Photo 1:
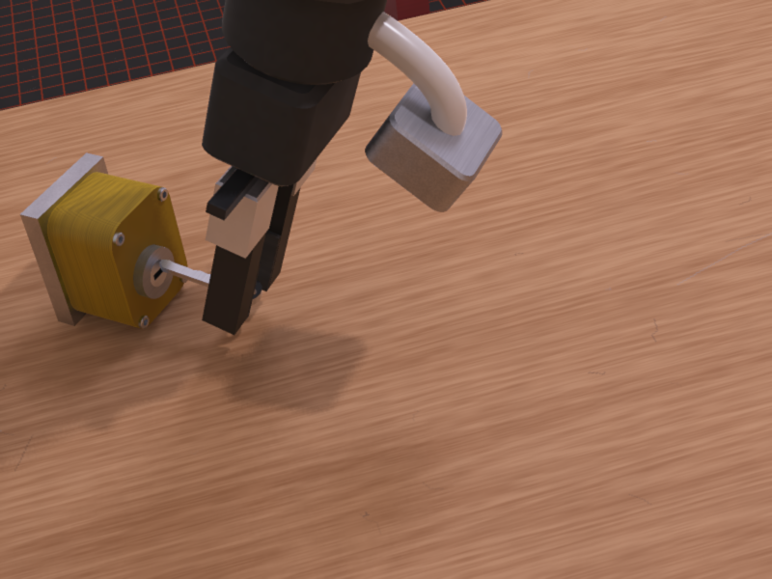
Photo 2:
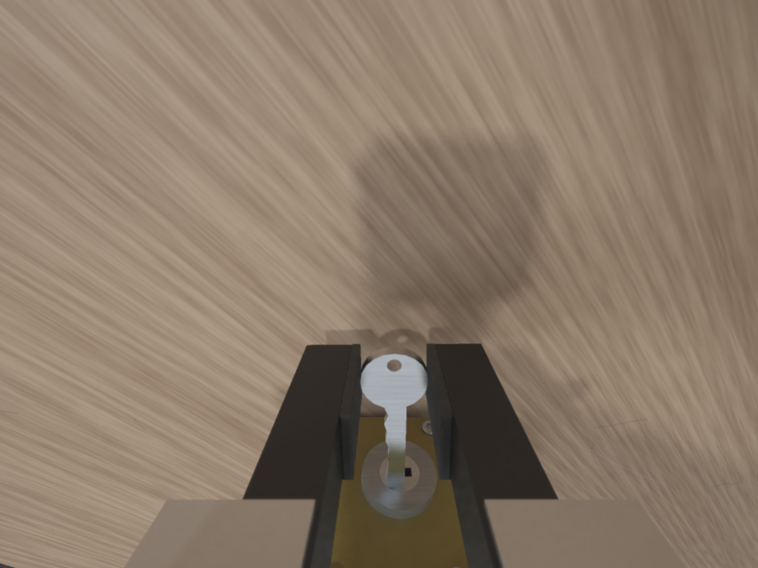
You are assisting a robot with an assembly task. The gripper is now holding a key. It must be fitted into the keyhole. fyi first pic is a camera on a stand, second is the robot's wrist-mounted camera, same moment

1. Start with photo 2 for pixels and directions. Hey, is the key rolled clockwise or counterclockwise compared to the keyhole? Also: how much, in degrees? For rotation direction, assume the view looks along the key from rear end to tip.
4° clockwise
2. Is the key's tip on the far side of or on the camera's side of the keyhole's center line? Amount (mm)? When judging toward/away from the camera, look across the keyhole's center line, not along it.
4.7 mm to the camera's side
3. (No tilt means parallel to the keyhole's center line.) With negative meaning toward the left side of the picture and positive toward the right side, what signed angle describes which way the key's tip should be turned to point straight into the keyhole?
-7°
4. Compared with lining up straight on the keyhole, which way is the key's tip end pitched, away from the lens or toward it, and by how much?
Toward the lens, 9°
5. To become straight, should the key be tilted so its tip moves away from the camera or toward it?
It should be tilted so its tip moves away from the camera.
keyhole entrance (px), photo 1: [158, 273]
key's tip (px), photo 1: [160, 263]
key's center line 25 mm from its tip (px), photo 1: [208, 279]
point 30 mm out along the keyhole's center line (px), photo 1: [212, 287]
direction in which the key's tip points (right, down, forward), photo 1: [-0.92, -0.31, 0.23]
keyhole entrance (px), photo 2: [399, 472]
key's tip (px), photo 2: [392, 483]
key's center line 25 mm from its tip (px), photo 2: [393, 424]
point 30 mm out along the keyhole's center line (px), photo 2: [410, 414]
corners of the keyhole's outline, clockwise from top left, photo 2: [387, 467], [410, 467], [412, 476], [388, 477]
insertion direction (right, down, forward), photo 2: [-0.08, 0.81, 0.58]
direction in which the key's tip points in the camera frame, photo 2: [0.01, 0.90, 0.43]
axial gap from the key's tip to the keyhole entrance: 0.5 mm
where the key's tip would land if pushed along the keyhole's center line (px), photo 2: [392, 484]
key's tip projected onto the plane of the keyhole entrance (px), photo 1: [160, 262]
